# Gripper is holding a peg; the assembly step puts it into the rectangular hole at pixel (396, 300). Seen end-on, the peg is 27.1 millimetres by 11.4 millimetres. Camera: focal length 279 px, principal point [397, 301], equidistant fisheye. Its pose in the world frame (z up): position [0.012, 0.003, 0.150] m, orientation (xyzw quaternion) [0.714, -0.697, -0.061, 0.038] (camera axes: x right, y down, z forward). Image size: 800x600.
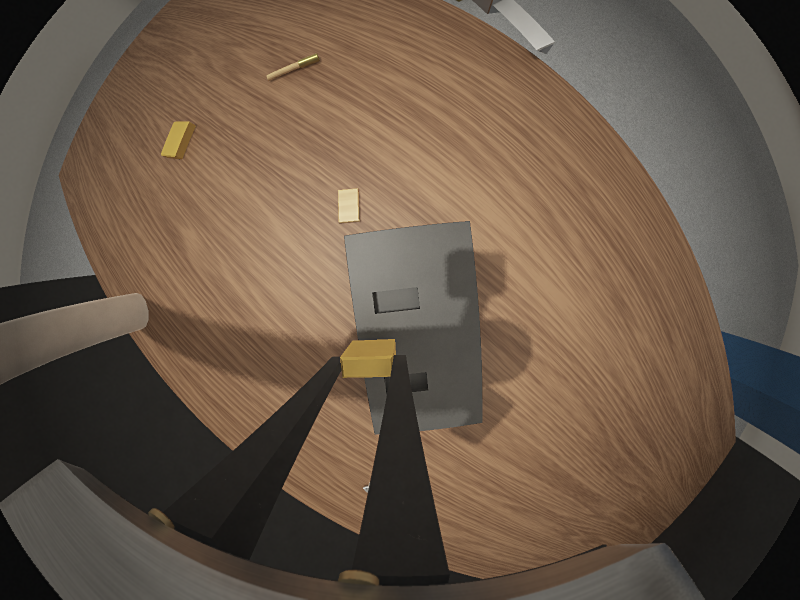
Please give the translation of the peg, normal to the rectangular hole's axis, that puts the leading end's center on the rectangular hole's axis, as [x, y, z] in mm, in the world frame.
[28.9, -12.7, 0.0]
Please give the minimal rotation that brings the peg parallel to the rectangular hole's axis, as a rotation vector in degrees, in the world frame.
[-1, -2, 0]
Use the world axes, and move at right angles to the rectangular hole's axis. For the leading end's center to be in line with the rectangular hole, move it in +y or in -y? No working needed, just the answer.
-y
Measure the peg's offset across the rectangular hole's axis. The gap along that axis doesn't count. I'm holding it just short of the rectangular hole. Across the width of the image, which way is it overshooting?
To the left.
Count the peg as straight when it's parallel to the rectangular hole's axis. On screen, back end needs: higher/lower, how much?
Lower, 2°
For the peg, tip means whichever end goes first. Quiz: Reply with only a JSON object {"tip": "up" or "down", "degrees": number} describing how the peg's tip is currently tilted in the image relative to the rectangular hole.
{"tip": "down", "degrees": 2}
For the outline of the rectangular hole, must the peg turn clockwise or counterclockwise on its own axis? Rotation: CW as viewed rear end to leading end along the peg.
Counterclockwise
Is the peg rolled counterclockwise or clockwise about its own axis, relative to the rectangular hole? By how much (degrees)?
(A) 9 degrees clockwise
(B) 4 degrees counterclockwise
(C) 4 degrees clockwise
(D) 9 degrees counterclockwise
C
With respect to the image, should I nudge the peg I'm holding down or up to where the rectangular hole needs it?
up
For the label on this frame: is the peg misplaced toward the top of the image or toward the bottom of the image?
Bottom
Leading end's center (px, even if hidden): [374, 348]
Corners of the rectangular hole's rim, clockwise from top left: [372, 292], [417, 287], [420, 308], [374, 313]
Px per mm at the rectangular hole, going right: 1.5
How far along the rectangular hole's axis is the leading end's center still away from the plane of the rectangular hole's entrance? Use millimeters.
Unclear when looking along the axis: about 2 to 21 mm. A look from the side would settle it.
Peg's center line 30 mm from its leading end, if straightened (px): [368, 364]
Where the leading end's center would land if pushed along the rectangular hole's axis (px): [376, 342]
